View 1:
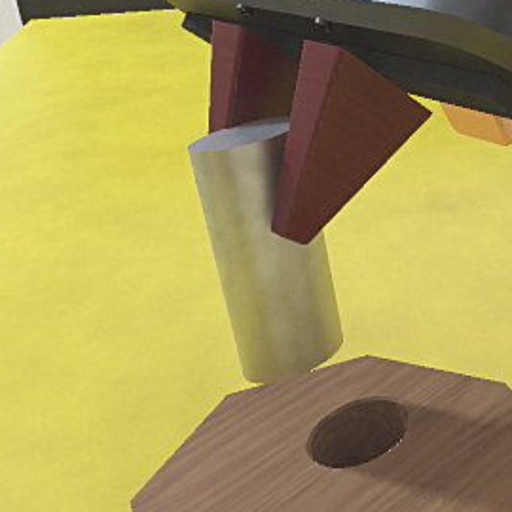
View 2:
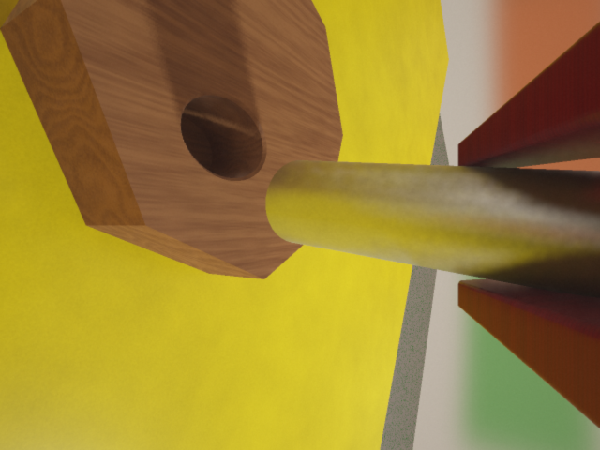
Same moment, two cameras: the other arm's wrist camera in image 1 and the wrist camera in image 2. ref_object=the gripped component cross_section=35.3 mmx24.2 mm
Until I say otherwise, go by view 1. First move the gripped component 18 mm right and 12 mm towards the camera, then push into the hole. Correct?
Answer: No. Tilt the gripped component's rear end 4 deg right and 6 deg towards the camera, pivoting on its tip. Then make that move, and push it straight in.
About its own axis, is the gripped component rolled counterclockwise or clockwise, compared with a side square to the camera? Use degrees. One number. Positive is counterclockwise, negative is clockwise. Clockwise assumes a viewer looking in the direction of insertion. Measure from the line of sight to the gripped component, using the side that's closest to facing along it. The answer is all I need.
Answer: 32
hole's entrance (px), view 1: (360, 430)
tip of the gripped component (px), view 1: (294, 354)
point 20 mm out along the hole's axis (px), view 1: (355, 378)
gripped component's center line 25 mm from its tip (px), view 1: (278, 282)
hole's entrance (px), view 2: (229, 137)
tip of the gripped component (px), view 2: (302, 202)
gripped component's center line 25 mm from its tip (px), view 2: (384, 211)
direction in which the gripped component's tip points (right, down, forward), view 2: [-0.84, -0.13, 0.53]
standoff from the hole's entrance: 23 mm
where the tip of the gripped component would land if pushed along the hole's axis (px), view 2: (244, 204)
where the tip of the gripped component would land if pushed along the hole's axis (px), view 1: (301, 412)
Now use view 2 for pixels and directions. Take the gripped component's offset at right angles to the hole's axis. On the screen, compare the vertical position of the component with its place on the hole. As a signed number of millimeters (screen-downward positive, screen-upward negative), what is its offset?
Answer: +22 mm
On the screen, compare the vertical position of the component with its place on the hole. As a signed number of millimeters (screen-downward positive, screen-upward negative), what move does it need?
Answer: -22 mm
